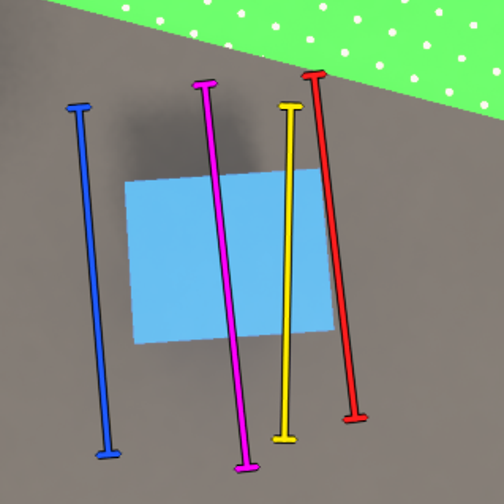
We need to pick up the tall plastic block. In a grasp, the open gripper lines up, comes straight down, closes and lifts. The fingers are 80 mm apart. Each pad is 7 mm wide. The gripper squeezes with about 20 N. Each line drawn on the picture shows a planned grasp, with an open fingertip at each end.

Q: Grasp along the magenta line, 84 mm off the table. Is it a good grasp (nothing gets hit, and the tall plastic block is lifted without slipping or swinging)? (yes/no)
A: yes
